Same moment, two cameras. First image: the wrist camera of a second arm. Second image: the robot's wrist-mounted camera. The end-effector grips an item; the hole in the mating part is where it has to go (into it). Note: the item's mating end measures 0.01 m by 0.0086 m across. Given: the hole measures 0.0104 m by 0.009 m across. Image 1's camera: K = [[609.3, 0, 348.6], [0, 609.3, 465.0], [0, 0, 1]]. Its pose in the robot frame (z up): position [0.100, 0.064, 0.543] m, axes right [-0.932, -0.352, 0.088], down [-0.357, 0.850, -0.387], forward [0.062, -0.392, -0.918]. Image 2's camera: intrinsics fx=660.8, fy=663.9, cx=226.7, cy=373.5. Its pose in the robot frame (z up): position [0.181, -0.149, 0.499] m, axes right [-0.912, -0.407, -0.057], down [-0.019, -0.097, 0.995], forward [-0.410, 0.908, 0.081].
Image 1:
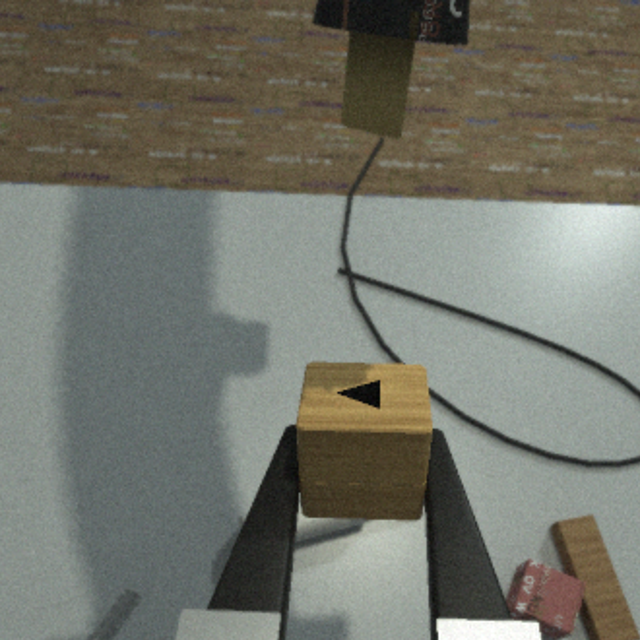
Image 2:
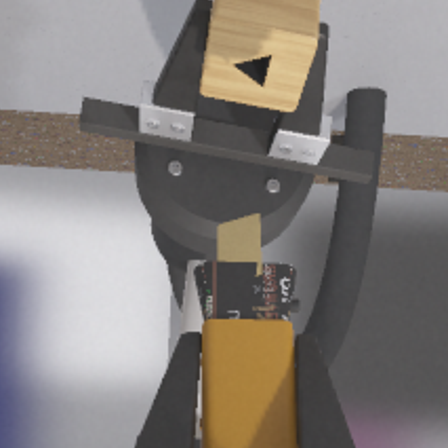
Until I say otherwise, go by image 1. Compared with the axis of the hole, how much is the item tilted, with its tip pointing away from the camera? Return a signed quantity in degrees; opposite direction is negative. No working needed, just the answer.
-1
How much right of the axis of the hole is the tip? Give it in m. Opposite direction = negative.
+0.0008
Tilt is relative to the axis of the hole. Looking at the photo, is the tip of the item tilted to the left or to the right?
To the left.
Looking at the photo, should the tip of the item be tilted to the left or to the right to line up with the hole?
To the right.
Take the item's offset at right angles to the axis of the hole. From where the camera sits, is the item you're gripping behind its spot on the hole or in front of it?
Behind
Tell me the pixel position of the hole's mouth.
[365, 393]
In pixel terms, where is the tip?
[378, 130]
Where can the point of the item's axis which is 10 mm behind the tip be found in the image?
[388, 51]
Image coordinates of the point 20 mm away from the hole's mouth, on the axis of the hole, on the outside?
[367, 299]
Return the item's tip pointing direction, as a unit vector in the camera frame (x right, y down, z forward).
[-0.11, 0.76, 0.64]
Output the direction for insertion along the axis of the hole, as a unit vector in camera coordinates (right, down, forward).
[-0.01, 0.76, 0.65]
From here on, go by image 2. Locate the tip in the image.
[243, 225]
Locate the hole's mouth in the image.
[255, 69]
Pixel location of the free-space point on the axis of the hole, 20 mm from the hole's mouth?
[248, 133]
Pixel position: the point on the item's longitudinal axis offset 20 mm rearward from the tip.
[246, 307]
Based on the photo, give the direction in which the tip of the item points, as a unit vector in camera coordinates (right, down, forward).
[-0.01, -0.92, 0.38]
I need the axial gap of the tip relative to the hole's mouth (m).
0.0466
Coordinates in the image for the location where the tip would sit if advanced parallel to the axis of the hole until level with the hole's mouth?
[260, 65]
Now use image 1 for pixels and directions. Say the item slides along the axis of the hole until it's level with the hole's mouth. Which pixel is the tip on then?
[369, 389]
